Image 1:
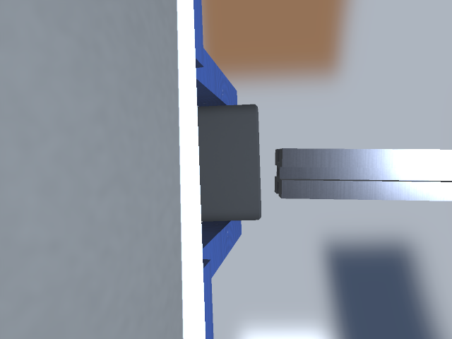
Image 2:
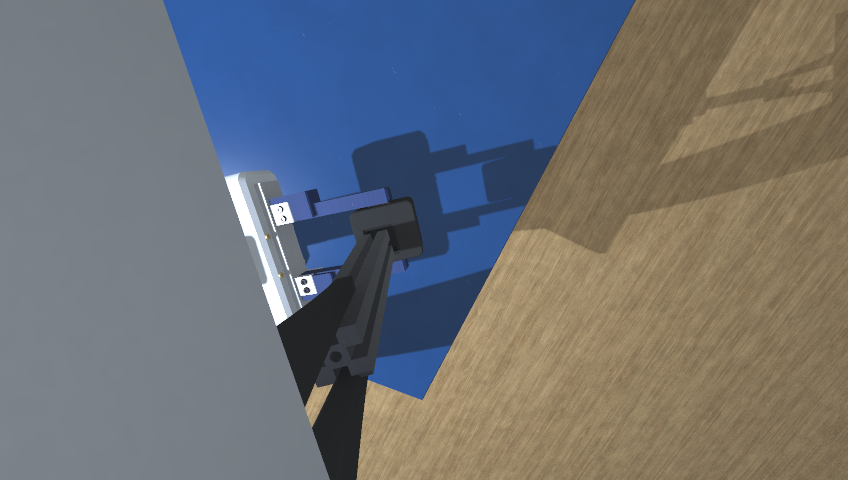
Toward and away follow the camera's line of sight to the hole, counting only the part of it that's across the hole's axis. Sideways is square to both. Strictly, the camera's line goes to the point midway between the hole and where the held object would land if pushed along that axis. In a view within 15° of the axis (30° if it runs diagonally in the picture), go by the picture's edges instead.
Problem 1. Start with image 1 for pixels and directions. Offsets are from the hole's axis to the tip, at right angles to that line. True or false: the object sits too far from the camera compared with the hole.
False
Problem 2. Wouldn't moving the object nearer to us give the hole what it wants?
No
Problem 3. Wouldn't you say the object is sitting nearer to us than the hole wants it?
Yes
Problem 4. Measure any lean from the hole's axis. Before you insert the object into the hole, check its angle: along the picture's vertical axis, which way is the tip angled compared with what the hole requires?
Up
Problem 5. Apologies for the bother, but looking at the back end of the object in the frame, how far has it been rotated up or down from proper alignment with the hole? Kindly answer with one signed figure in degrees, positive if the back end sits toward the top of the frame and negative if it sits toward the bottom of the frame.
-2°
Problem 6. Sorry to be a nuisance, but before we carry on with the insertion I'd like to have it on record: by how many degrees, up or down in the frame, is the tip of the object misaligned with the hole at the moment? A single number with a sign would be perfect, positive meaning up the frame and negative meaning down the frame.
+2°
